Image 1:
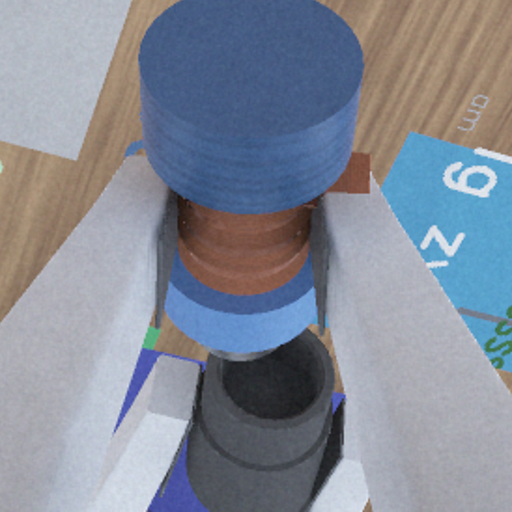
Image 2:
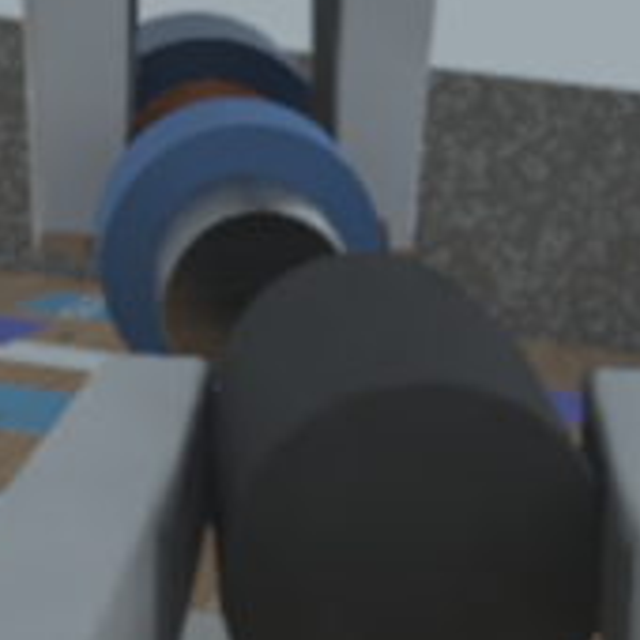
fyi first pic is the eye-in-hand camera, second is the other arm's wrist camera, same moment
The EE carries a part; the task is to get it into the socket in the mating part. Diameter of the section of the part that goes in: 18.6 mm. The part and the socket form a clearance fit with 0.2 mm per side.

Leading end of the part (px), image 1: [239, 315]
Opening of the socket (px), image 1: [271, 369]
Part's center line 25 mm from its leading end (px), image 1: [244, 225]
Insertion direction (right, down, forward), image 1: [-0.11, 0.77, 0.63]
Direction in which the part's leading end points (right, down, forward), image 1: [-0.04, 0.77, 0.64]
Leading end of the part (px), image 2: [258, 301]
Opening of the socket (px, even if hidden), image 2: [360, 388]
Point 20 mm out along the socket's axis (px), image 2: [336, 313]
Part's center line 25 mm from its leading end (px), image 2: [226, 222]
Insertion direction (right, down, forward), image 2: [0.10, 0.15, -0.98]
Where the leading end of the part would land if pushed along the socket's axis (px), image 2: [272, 368]
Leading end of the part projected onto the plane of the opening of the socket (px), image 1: [230, 372]
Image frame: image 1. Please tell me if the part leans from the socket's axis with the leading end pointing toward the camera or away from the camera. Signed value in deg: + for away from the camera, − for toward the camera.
1
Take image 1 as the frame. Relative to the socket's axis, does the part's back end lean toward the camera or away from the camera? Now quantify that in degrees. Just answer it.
Toward, 1 degree
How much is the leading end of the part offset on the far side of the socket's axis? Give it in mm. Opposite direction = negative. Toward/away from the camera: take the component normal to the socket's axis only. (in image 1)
-2
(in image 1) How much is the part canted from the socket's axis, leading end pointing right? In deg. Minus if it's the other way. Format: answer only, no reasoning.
4
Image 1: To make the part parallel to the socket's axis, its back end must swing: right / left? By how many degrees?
Right, 4 degrees
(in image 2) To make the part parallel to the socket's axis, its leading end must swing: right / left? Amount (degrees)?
Left, 4 degrees
